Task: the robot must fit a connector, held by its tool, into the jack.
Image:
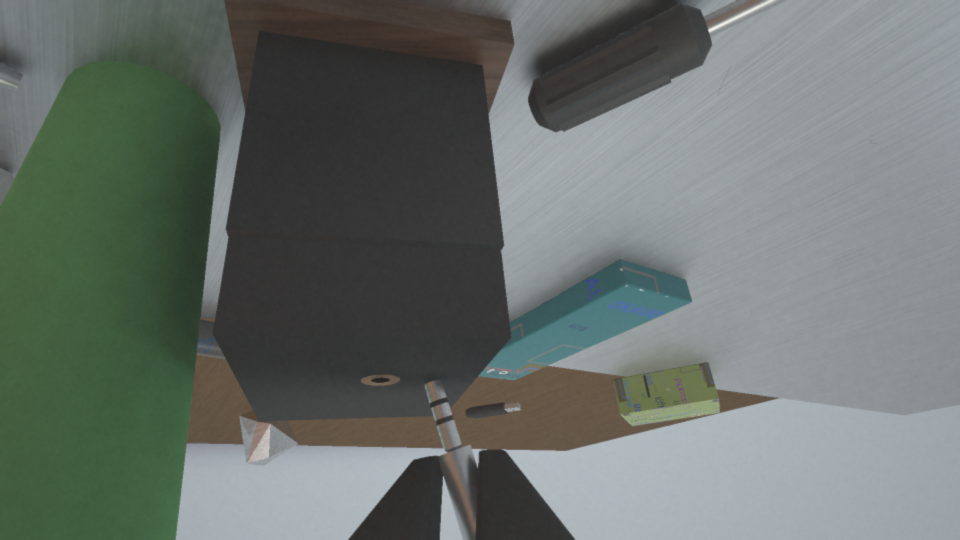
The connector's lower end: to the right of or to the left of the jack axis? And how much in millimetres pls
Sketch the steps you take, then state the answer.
Leading end at (431, 379), jack at (380, 380)
Gap along the axis ≈ 0.5 mm
Pushed straight in, it lands at (431, 377)
Its miss has a component of 51.2 px right
Scale that way ≈ 5.12 px/mm
Offset = 51.2 / 5.12 = 10.0 mm
Final answer: 10.0 mm right
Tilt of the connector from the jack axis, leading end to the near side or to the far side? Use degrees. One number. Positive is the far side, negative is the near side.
-7
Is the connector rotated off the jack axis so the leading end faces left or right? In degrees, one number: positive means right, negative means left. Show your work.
Leading end at (431, 379)
20 mm back along its center line: (464, 482)
If it were straight, that would be at (436, 488)
The difference has a component of 29.1 px right
At about 5.45 px/mm, that's 29.1 / 5.45 = 5.3 mm
Its rear end leans asin(5.3 / 20) = 15° that way, so its leading end points left
Final answer: -15
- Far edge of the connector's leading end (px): (431, 380)
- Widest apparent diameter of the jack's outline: 19 px
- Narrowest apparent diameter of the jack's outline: 5 px
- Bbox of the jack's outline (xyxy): [371, 377, 390, 382]
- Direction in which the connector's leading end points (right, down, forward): [-0.33, -0.89, 0.30]
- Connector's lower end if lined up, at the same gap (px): (380, 382)
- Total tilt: 17°
